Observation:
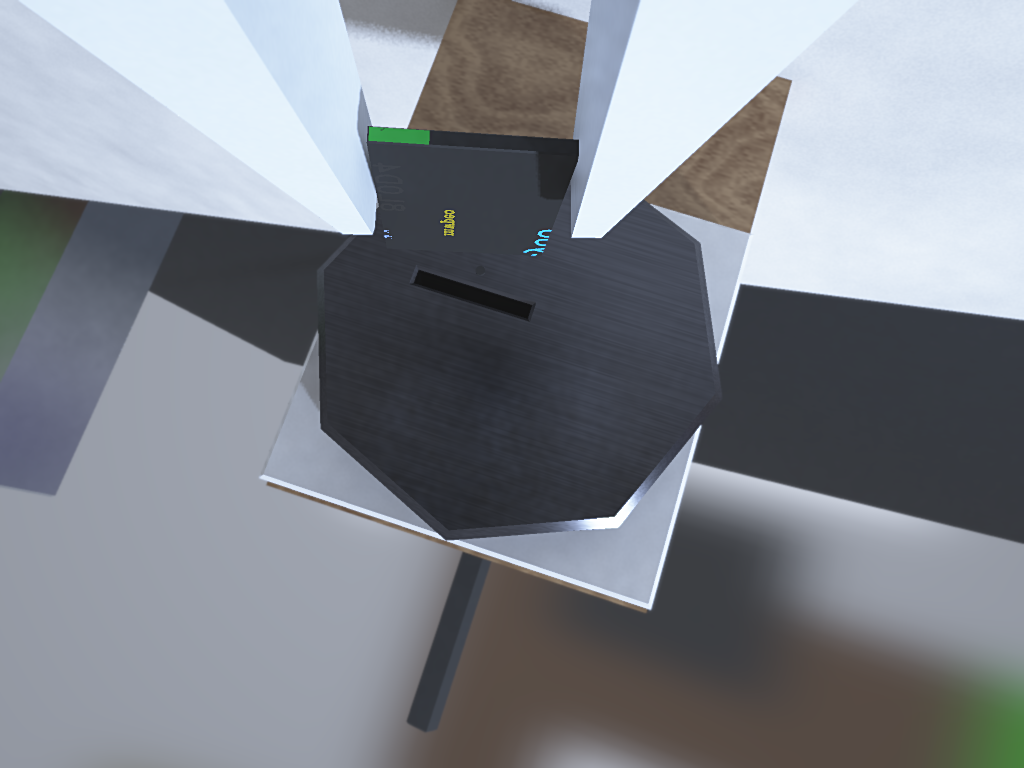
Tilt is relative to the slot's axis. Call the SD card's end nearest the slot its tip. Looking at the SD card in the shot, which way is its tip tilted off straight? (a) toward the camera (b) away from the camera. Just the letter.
b
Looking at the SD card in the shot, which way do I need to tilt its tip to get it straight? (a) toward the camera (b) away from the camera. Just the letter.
a
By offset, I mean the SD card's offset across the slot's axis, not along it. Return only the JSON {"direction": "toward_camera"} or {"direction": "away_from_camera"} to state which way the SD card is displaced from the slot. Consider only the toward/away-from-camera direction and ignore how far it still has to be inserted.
{"direction": "toward_camera"}
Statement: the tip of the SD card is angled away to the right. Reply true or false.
false
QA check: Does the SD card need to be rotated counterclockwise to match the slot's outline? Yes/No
No
